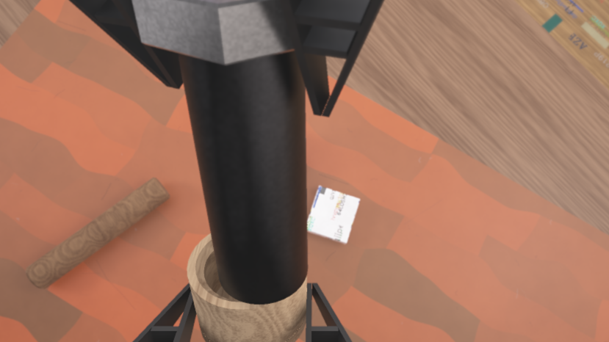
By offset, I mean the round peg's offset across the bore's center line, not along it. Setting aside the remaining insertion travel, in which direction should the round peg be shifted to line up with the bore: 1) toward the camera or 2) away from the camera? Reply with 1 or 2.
2
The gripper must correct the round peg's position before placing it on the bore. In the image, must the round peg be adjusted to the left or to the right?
To the left
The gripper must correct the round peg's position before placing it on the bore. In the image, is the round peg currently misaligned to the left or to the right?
To the right
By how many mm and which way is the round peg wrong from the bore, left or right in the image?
4.1 mm right
